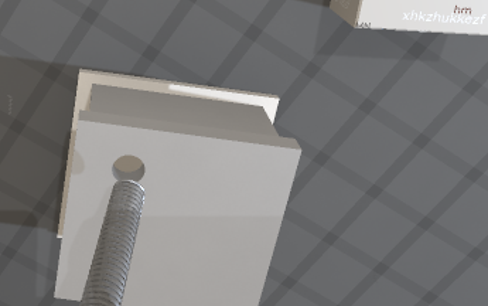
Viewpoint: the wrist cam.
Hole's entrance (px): (128, 169)
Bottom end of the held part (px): (129, 190)
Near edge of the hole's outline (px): (127, 155)
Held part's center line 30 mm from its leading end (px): (108, 273)
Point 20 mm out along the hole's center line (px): (130, 205)
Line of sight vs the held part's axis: 46°
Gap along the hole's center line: 12.2 mm
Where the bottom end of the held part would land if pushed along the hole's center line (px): (128, 169)
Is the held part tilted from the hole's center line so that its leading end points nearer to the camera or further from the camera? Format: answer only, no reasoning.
Nearer
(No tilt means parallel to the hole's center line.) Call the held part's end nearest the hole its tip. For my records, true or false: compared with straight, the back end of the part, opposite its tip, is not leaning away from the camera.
False
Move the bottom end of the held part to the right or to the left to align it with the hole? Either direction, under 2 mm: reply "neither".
neither
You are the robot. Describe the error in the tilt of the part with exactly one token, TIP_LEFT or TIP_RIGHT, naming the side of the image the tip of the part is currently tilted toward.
TIP_RIGHT
